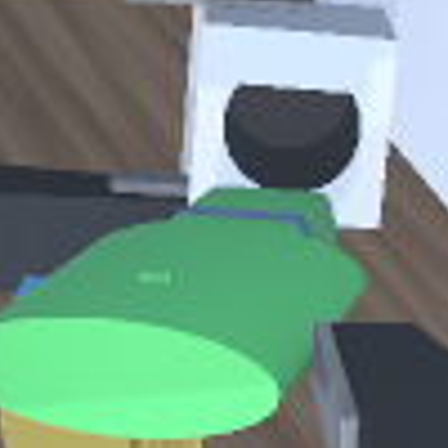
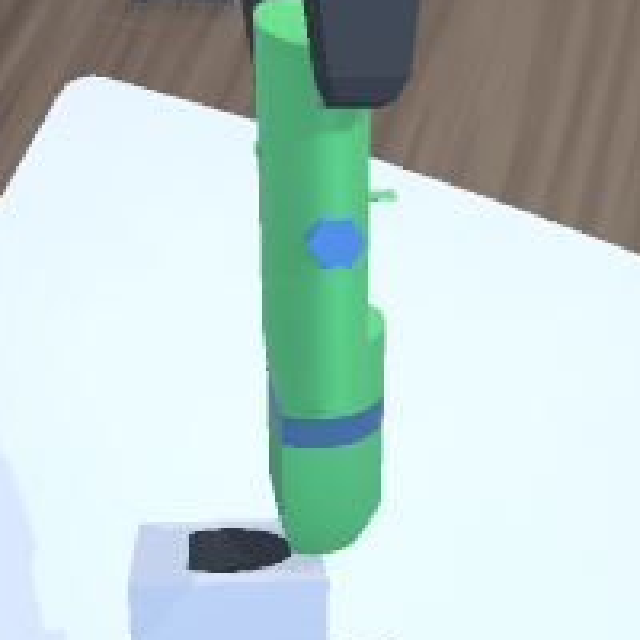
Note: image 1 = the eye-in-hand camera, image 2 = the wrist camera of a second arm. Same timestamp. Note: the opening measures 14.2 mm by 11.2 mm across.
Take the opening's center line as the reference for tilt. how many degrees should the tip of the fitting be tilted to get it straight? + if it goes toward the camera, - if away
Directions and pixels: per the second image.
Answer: +15°
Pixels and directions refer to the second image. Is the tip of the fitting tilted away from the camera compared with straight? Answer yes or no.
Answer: yes
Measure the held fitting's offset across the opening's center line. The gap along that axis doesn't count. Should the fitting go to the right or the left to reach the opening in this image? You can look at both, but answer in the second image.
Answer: The left
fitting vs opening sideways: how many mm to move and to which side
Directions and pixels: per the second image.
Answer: 9.1 mm, left
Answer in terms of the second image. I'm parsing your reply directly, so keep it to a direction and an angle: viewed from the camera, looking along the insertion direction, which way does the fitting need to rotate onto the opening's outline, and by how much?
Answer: clockwise 4°
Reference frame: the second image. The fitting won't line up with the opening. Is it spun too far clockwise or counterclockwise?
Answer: It's spun 4° too far counterclockwise.
